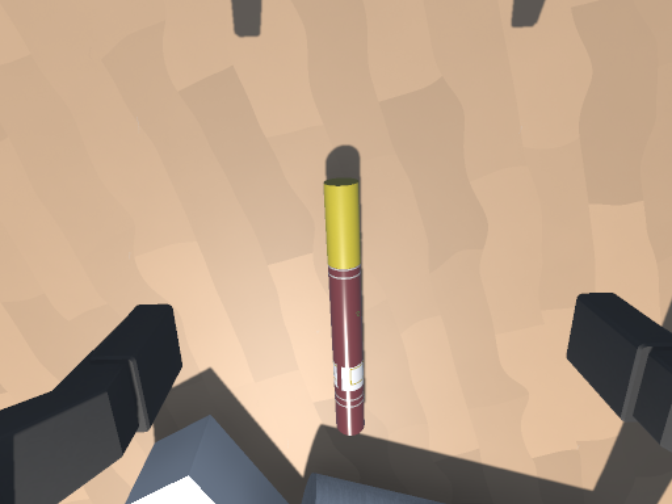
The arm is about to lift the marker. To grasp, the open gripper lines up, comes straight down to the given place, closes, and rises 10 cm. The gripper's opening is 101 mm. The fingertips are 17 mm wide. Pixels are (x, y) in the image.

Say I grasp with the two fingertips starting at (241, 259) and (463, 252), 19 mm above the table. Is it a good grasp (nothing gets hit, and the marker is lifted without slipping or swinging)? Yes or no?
No
